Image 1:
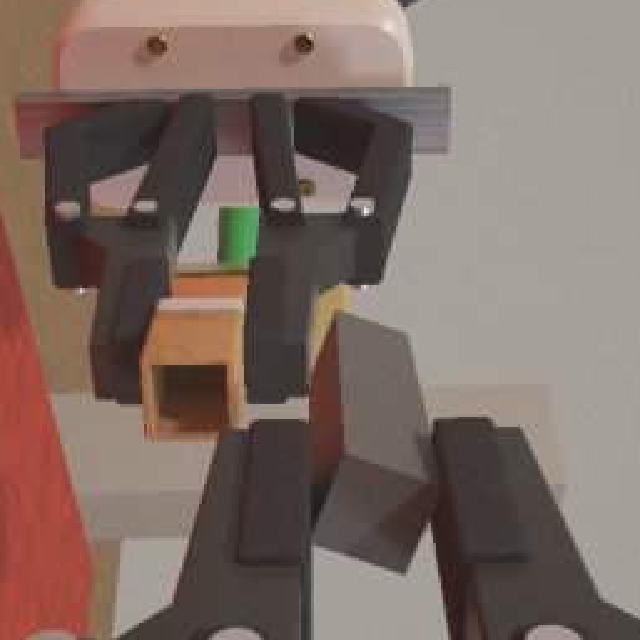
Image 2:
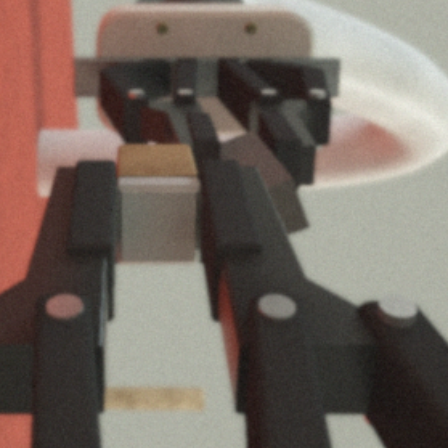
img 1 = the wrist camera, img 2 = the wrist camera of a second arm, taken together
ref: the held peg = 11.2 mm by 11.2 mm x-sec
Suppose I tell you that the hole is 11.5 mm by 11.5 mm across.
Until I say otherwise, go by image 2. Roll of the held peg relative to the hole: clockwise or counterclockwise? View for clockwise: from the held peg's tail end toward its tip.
clockwise

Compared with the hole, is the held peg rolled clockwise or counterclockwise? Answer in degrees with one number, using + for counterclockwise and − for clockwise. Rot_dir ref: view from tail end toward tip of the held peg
-21

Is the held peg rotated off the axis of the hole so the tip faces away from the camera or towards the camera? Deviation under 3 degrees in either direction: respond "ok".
towards

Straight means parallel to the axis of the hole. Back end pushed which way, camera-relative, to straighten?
Toward the camera.

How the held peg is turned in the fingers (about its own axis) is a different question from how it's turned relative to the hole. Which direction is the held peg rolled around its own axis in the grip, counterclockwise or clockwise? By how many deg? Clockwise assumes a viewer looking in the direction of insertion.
clockwise, 21 degrees

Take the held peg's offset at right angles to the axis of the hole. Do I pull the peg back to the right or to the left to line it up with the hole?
left

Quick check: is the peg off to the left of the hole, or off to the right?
It's off to the right.

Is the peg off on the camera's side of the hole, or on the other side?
the other side
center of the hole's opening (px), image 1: (189, 399)
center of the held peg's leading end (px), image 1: (358, 355)
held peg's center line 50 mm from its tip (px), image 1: (374, 506)
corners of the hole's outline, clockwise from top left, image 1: (149, 365), (226, 364), (229, 432), (154, 433)
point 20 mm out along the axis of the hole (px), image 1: (176, 463)
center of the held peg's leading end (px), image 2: (276, 212)
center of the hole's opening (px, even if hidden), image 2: (153, 178)
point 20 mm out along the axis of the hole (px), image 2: (150, 148)
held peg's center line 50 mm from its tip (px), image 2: (241, 157)
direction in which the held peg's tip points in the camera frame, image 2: [0.00, 0.13, -0.99]
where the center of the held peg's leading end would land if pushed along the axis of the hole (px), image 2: (279, 219)
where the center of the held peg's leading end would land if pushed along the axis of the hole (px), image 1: (357, 345)
